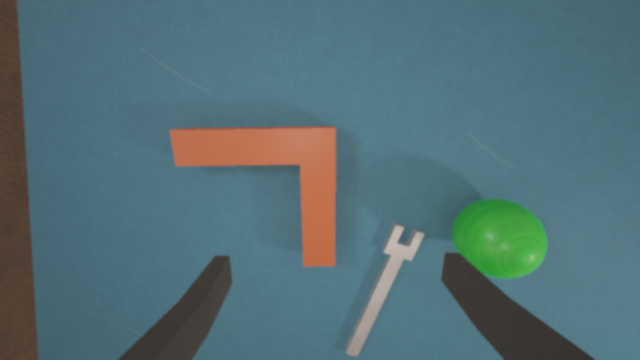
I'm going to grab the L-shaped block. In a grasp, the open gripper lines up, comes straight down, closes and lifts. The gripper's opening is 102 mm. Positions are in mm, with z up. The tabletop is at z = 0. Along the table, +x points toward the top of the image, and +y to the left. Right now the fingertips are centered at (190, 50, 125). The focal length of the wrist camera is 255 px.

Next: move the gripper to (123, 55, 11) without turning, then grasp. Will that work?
Yes

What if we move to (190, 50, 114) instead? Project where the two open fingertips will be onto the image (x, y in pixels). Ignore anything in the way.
(237, 256) and (432, 254)

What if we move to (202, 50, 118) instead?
(233, 240) and (438, 237)

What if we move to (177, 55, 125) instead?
(223, 292) and (429, 289)

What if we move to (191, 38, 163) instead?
(231, 334) and (529, 329)

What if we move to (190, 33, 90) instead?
(277, 234) and (442, 232)

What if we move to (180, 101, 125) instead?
(127, 289) and (336, 286)
